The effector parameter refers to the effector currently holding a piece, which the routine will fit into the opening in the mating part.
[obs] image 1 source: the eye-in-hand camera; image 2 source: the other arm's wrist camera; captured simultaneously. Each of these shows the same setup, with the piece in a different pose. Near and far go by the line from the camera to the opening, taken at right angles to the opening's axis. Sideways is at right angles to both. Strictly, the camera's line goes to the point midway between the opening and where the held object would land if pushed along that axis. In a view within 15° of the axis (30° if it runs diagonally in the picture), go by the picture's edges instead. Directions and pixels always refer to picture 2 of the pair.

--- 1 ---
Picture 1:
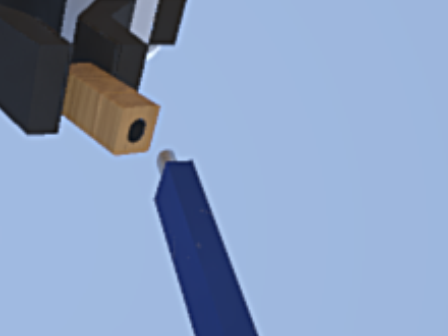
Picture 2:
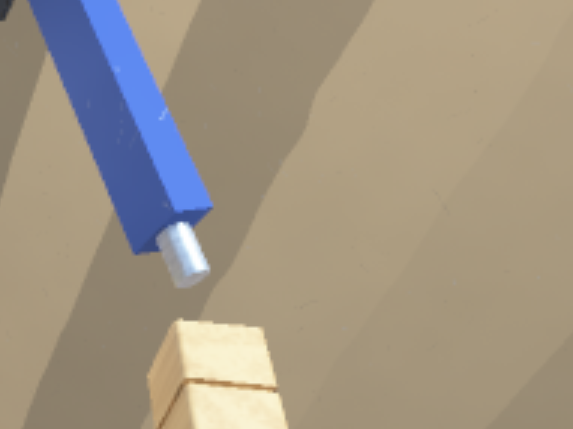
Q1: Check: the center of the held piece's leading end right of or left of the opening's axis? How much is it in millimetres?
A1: right, 0.5 mm
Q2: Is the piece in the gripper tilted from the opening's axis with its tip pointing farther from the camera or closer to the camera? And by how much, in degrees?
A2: farther, 23.0°
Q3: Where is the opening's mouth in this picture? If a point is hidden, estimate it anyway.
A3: [202, 354]
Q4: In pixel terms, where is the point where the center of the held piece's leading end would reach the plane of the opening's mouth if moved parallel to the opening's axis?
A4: [207, 347]

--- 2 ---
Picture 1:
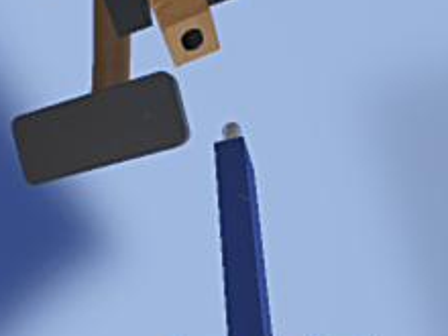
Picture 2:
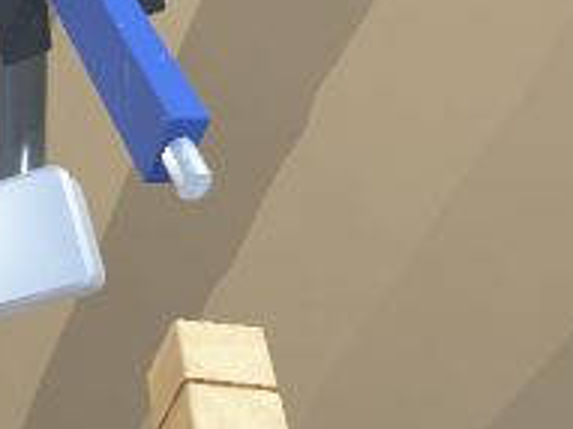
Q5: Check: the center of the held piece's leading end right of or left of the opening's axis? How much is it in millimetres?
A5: right, 2.6 mm
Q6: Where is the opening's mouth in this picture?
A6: [202, 354]
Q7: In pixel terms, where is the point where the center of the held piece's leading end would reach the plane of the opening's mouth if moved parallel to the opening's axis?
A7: [226, 320]
